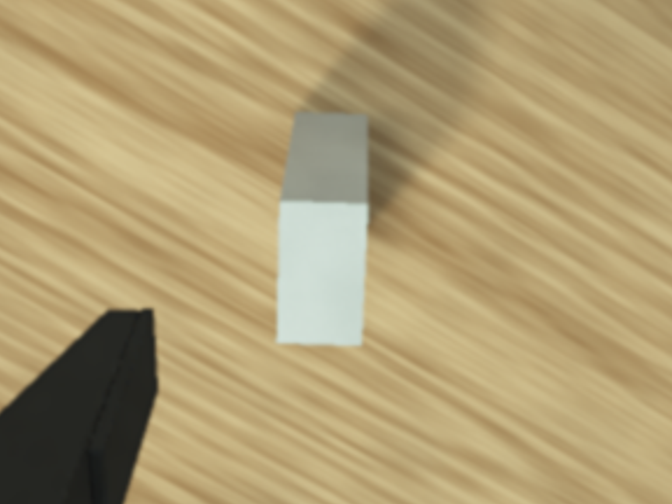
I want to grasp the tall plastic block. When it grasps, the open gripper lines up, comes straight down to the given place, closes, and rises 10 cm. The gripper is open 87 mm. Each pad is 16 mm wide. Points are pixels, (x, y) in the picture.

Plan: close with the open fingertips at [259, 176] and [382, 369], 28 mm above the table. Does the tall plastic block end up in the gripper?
No.
